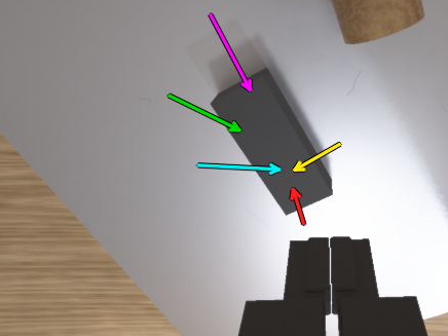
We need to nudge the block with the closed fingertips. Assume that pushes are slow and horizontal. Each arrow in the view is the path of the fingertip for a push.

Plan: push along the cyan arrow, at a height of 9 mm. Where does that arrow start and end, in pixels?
From [198, 165] to [278, 169]

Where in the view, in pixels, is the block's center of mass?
[276, 145]

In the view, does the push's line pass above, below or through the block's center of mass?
Below it

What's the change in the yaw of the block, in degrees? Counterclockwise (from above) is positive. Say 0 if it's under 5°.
30
